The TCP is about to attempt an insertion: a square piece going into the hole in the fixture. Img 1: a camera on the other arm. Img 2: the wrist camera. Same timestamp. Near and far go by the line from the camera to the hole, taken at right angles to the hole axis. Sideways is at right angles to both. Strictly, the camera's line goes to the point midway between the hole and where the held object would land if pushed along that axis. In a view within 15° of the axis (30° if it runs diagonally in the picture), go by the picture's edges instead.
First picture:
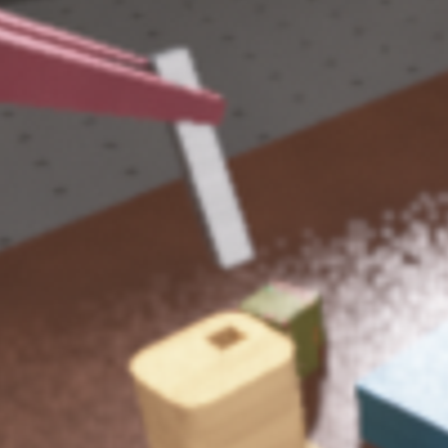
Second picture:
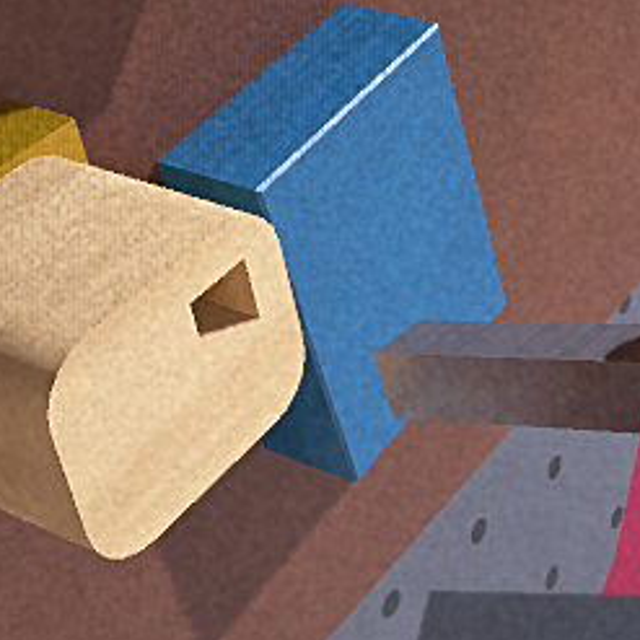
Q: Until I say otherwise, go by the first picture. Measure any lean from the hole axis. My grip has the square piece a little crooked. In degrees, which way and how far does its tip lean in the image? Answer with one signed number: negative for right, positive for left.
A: -8°

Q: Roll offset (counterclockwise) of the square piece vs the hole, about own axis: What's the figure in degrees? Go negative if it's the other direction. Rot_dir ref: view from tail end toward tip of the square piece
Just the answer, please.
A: -9

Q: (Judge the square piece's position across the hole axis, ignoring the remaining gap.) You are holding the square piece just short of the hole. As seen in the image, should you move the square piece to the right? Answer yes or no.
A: No

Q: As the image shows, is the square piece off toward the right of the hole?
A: Yes

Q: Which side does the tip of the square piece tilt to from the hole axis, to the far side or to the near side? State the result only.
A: near side

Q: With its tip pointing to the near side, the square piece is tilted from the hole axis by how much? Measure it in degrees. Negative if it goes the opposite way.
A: 15
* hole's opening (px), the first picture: (226, 337)
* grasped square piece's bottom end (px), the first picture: (232, 259)
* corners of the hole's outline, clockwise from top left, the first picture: (201, 338), (230, 323), (250, 337), (222, 351)
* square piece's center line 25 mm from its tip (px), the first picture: (201, 165)
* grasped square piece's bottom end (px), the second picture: (406, 368)
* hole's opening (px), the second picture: (225, 311)
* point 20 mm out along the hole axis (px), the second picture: (355, 355)
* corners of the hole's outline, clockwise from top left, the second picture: (189, 303), (244, 257), (260, 318), (207, 364)
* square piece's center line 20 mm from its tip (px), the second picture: (537, 373)
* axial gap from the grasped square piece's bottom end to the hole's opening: 23.9 mm
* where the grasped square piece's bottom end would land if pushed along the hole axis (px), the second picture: (252, 315)
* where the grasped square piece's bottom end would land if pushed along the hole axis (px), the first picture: (245, 337)
